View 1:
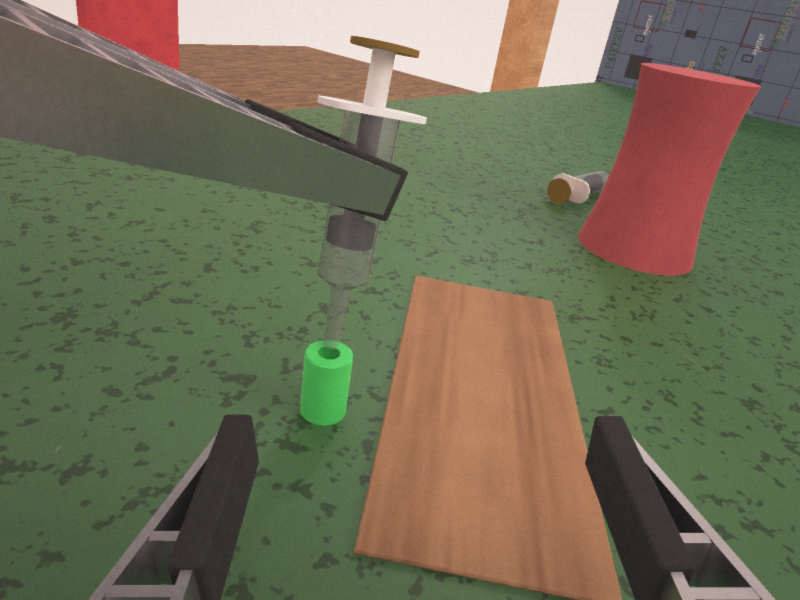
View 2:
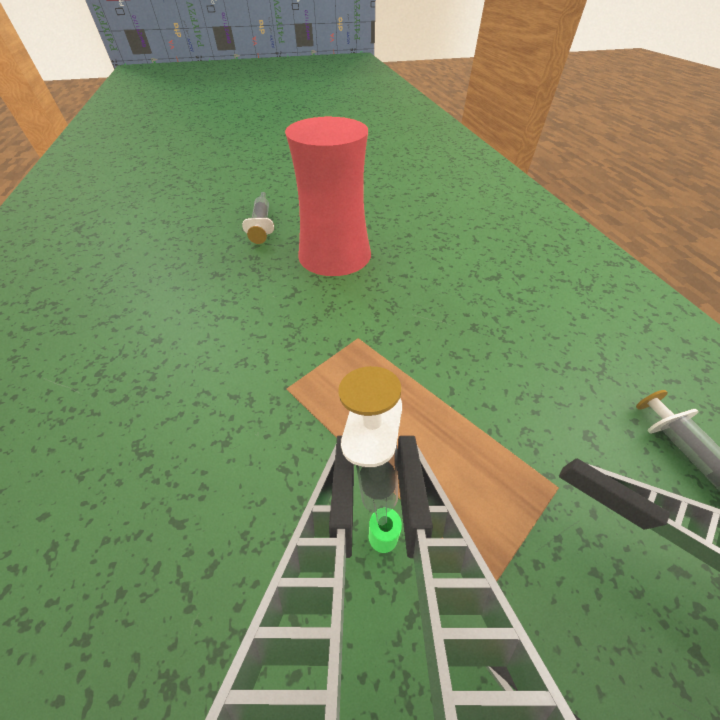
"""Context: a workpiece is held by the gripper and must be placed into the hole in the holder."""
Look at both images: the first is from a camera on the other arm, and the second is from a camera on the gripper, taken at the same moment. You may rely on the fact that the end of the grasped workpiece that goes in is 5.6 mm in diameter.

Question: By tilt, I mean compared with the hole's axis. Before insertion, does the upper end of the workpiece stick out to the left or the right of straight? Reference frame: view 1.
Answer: right

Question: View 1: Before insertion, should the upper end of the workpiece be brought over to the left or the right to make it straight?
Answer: left

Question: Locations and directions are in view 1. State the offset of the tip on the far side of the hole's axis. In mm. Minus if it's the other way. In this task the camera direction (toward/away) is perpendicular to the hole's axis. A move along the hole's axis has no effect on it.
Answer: +2.0

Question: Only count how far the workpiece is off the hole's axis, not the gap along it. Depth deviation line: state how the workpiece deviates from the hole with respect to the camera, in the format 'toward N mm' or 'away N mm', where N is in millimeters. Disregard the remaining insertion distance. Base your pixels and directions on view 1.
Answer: away 2.0 mm

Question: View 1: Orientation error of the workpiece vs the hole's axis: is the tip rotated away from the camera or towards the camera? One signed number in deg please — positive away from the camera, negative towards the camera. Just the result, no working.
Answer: -9

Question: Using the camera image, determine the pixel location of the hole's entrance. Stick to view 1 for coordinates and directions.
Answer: x=329, y=352

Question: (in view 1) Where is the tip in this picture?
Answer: x=330, y=345

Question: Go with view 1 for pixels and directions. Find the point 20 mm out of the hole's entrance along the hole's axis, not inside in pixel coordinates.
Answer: x=336, y=292

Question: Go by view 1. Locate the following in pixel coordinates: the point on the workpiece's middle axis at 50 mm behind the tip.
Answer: x=361, y=175

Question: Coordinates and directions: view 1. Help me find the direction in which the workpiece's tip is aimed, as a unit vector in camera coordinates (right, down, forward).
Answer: [-0.20, 0.92, 0.33]

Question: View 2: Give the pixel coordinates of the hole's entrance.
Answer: x=385, y=523

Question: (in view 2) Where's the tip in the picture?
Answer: x=381, y=520

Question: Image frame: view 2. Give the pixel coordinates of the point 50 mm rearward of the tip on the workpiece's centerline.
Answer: x=375, y=454

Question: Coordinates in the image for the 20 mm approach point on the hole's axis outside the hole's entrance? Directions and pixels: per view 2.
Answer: x=388, y=508

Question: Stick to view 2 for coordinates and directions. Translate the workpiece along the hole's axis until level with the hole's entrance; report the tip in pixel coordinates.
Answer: x=381, y=520

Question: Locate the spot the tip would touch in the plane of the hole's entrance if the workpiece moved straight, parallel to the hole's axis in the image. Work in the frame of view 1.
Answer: x=330, y=348

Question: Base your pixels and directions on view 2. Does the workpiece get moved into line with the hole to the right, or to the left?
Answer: right
